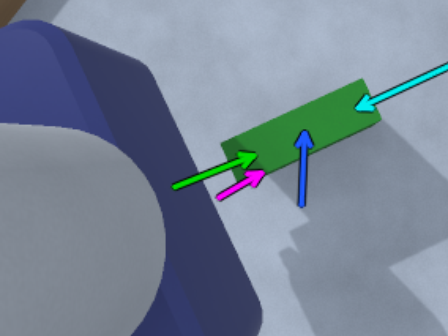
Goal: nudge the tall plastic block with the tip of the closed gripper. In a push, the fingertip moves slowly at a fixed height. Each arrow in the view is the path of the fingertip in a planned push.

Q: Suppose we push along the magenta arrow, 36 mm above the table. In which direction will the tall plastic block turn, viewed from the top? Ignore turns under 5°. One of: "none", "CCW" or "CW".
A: none
